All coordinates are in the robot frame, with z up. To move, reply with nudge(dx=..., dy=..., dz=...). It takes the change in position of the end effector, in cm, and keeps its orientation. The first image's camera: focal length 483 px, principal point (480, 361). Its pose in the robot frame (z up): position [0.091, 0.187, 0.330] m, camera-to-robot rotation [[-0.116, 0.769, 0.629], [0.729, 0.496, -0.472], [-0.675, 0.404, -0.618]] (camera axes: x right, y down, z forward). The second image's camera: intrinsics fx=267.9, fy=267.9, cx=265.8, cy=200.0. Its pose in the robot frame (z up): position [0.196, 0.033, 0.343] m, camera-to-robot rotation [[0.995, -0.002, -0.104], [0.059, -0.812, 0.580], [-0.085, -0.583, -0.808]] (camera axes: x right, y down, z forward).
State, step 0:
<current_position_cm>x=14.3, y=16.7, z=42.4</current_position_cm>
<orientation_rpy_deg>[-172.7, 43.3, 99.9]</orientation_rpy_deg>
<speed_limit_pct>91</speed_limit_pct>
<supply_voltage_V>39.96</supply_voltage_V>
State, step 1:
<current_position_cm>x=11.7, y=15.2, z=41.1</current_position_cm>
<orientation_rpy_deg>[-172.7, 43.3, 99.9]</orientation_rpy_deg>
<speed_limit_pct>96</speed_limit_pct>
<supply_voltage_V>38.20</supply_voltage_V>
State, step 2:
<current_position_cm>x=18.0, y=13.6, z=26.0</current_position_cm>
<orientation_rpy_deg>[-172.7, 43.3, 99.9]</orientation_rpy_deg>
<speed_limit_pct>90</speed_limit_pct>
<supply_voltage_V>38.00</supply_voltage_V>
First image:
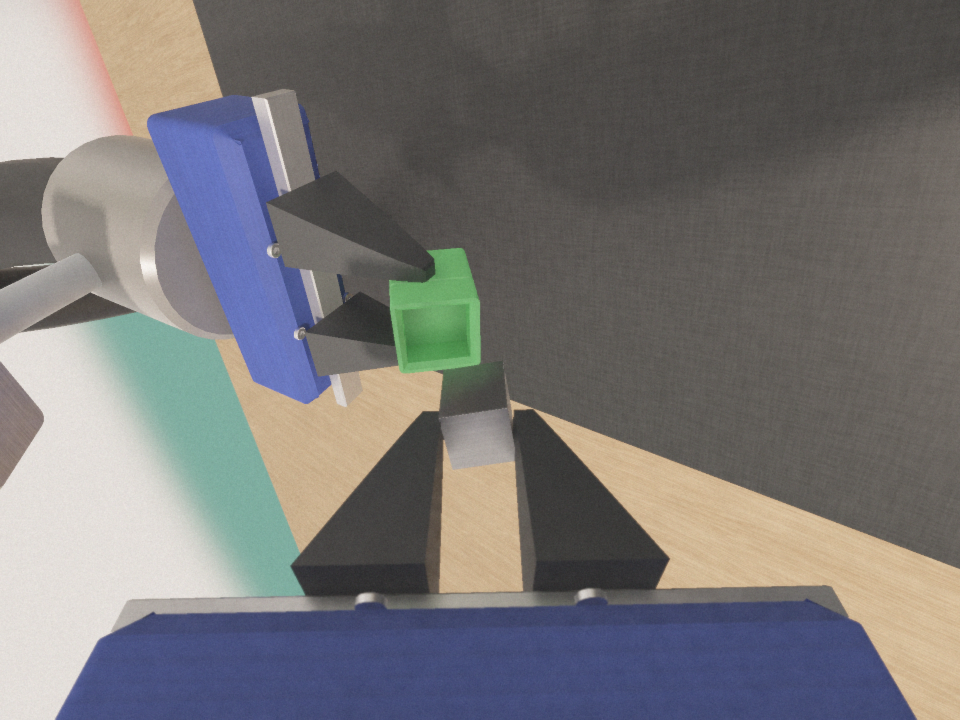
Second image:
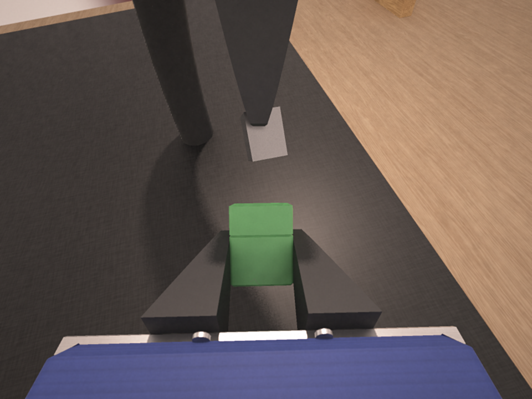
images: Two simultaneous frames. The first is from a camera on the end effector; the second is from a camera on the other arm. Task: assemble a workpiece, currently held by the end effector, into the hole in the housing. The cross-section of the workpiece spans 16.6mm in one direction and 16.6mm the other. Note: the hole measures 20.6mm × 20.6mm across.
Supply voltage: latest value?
38.00 V
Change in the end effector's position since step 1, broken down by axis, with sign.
x=6.3, y=-1.6, z=-15.1
